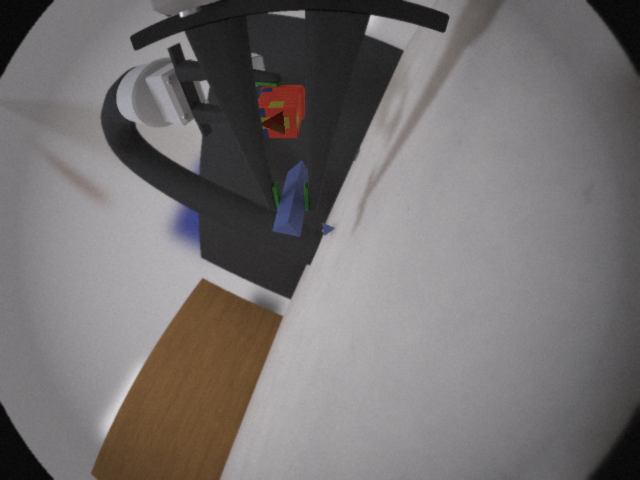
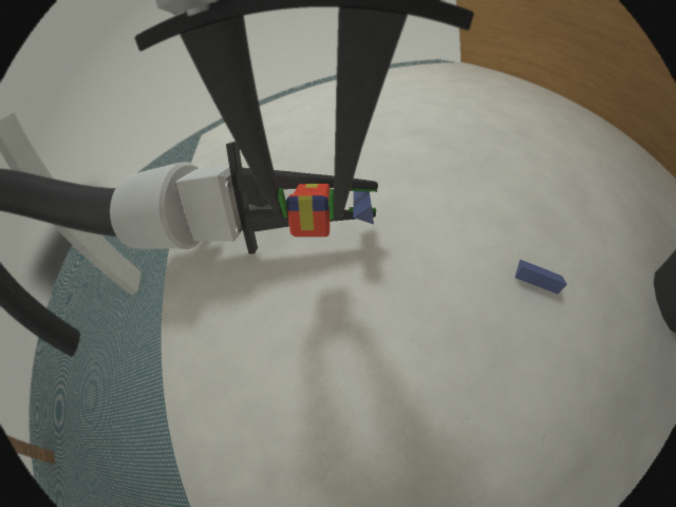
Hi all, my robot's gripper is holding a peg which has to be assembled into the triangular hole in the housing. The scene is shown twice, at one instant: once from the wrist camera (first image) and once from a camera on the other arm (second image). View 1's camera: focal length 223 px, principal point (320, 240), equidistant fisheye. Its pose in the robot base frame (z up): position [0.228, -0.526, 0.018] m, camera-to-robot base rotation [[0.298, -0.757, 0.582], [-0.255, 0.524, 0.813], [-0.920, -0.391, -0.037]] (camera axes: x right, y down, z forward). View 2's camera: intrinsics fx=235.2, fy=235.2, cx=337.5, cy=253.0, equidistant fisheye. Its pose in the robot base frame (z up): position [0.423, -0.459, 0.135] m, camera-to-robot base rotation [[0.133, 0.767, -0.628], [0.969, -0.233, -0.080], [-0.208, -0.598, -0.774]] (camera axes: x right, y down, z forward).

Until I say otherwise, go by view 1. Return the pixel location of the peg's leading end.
(300, 169)
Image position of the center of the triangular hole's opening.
(275, 123)
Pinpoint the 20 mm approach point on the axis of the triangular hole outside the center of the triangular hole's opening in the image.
(266, 151)
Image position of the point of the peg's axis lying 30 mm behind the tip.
(290, 214)
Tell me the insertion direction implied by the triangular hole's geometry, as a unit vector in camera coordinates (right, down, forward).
[0.04, -0.89, 0.45]
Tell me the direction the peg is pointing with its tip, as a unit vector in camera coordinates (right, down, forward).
[0.12, -0.89, 0.44]
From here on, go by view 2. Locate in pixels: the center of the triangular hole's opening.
(314, 199)
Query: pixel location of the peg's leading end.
(366, 216)
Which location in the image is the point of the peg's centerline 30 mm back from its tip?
(364, 194)
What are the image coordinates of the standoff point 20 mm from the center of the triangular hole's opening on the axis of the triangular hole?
(318, 188)
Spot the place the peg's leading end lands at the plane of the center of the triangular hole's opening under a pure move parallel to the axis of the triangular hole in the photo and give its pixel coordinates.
(366, 216)
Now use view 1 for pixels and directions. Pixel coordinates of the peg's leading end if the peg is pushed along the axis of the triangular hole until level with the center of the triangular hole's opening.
(300, 168)
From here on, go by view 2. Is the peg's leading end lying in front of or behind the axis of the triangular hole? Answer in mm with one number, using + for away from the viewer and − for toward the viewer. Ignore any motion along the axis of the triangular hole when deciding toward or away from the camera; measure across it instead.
8
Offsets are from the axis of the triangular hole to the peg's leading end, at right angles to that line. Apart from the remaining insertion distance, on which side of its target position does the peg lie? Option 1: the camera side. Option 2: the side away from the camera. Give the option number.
2
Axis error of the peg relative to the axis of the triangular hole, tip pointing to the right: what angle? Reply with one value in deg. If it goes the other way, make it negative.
0
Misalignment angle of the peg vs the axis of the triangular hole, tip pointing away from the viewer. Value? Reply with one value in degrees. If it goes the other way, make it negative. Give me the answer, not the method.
4
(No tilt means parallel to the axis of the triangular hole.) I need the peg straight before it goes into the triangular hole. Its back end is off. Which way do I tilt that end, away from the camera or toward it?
Away from the camera.
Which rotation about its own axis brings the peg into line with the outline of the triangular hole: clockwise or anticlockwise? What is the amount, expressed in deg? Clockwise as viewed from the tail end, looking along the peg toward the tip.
clockwise, 20°
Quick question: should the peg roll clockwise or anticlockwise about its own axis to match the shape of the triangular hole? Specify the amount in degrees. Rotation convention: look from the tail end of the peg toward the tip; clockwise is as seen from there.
clockwise, 20°
